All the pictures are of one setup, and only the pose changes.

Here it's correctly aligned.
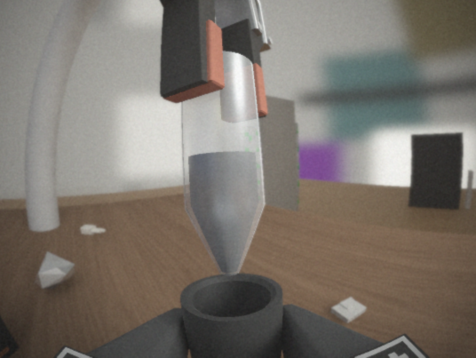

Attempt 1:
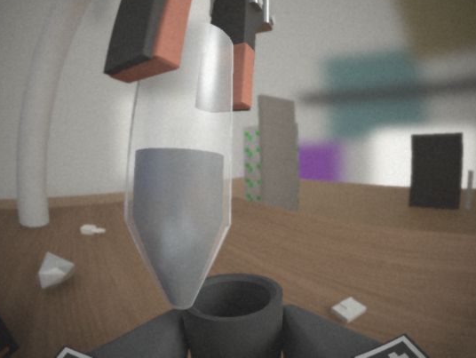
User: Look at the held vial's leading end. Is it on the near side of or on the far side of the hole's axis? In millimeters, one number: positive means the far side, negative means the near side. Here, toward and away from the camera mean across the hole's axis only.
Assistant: -18.4
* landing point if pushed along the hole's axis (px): (183,324)

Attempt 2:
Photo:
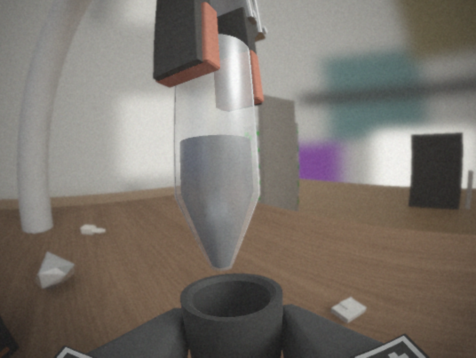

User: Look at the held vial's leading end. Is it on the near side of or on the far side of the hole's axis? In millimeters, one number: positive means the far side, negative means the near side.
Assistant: -4.8
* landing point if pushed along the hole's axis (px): (224,299)

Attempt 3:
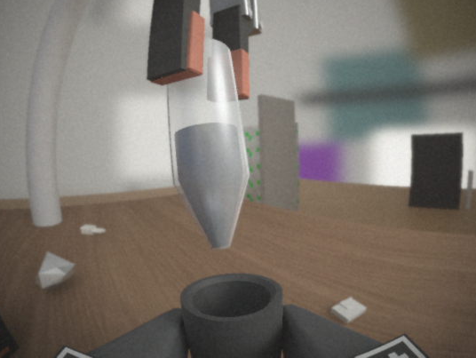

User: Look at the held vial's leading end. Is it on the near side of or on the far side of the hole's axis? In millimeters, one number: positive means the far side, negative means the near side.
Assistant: 1.8
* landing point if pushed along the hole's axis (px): (224,291)

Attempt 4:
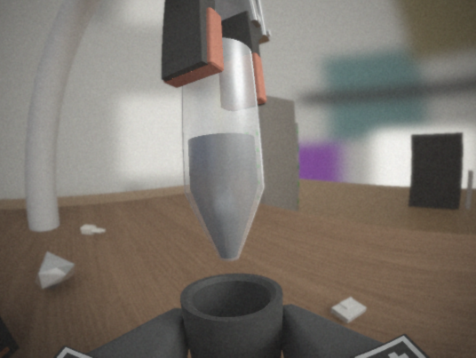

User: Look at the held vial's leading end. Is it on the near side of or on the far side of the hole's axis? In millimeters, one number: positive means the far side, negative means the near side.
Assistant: 0.0
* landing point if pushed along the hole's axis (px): (231,292)

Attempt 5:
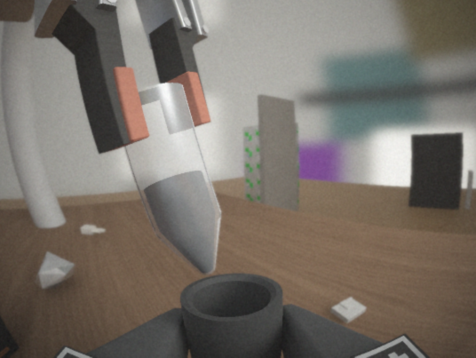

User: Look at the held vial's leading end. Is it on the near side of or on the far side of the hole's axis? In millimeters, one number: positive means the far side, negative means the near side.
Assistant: 15.6
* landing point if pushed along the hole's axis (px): (208,277)

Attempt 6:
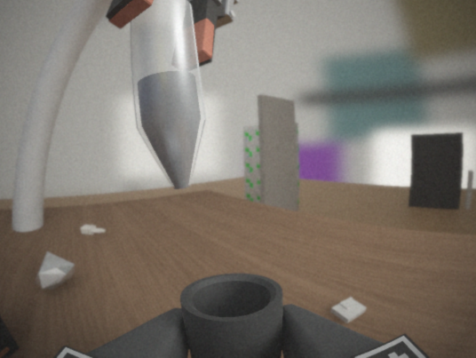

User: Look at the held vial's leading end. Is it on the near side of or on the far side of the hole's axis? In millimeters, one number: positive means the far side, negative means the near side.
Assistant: 10.9
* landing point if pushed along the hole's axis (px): (190,283)

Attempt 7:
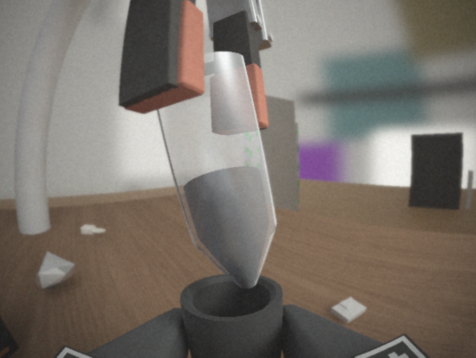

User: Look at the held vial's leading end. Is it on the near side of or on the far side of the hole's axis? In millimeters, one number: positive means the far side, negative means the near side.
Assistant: 1.2
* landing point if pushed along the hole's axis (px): (248,290)
